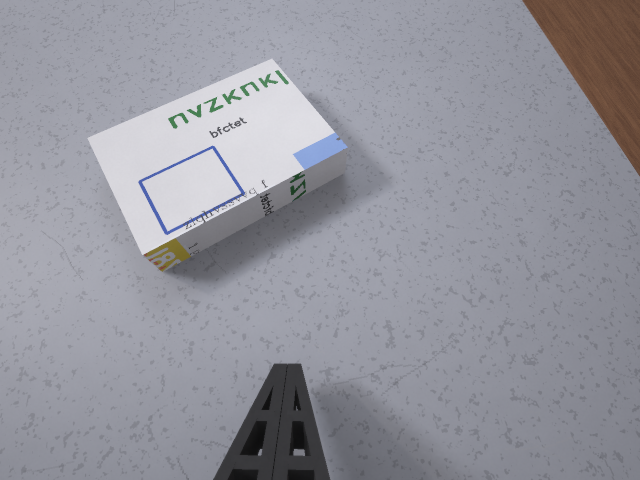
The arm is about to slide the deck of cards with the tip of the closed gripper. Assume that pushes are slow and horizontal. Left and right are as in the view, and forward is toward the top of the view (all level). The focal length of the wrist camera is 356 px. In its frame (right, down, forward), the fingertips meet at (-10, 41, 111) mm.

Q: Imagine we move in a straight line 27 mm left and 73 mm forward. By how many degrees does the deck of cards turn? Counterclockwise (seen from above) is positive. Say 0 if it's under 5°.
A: 0

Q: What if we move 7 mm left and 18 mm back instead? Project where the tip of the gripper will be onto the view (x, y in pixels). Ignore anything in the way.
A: (261, 436)
